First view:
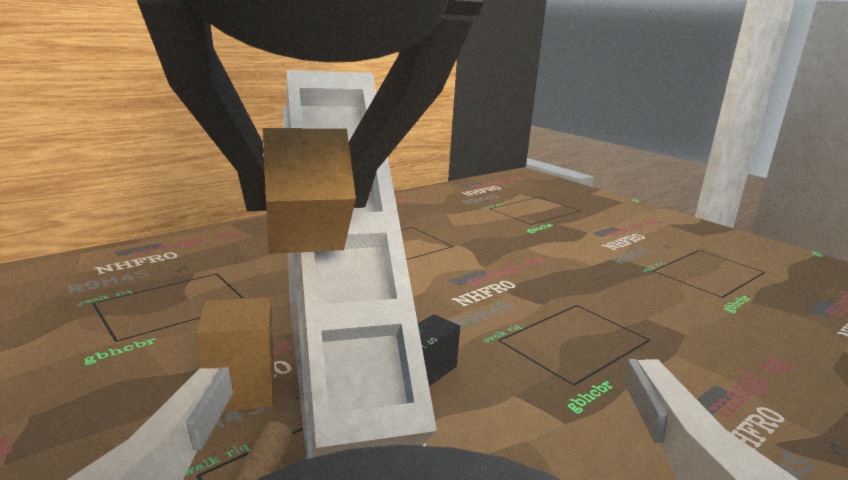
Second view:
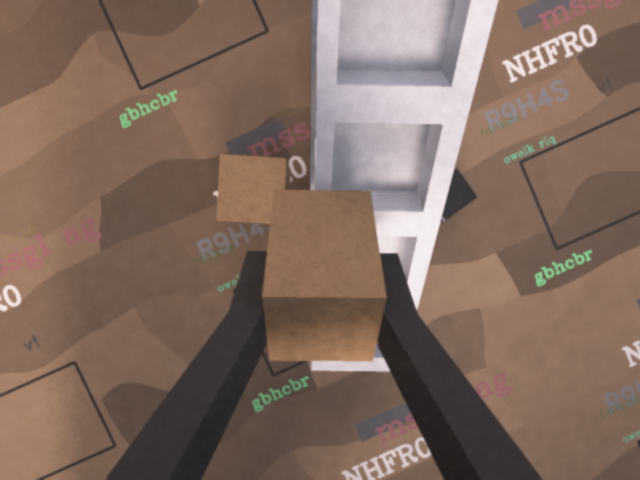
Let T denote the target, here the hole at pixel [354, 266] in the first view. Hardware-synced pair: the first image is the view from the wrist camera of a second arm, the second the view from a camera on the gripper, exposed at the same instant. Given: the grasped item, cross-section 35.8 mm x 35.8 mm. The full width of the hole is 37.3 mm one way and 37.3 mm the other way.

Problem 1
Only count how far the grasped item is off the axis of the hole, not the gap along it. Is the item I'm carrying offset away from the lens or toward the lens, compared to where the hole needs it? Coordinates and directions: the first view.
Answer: It's offset away from the lens.
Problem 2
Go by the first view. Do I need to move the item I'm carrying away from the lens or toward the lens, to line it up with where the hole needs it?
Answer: I need to move it toward the lens.
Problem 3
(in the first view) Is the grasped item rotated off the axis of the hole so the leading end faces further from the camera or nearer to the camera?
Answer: further
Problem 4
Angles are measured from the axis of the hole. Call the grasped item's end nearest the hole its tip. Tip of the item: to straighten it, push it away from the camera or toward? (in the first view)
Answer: Toward
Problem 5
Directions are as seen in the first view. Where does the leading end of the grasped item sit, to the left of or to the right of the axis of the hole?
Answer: left
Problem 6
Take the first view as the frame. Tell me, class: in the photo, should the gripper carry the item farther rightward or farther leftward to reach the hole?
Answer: It should carry it farther rightward.
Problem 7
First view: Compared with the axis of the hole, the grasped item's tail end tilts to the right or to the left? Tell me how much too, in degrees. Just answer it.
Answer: 1° right
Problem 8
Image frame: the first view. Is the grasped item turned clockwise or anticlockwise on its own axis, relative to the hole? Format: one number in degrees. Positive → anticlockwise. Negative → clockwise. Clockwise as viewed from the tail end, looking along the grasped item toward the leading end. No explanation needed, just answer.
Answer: 0
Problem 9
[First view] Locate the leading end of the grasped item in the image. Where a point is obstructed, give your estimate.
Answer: [304, 219]
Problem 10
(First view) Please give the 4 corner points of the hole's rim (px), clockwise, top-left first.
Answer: [312, 235], [386, 232], [397, 298], [318, 304]
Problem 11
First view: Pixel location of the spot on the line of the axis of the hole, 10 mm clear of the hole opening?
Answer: [356, 256]
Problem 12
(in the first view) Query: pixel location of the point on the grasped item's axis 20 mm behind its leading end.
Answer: [305, 199]
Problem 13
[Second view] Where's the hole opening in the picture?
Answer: [369, 268]
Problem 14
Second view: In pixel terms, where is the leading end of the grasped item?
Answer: [321, 225]
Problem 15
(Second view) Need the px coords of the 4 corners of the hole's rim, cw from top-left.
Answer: [329, 235], [417, 236], [404, 296], [326, 295]
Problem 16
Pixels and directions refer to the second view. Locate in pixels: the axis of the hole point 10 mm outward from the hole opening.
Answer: [371, 284]
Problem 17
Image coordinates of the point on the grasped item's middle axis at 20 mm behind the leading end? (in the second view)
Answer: [321, 262]
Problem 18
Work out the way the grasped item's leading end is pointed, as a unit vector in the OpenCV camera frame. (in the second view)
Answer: [0.00, -0.71, 0.71]
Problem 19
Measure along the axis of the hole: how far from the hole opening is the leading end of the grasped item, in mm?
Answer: 3 mm
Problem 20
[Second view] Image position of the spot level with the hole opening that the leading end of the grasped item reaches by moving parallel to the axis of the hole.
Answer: [321, 220]
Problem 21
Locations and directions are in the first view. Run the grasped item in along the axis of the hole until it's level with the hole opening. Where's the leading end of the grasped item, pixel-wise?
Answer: [304, 222]
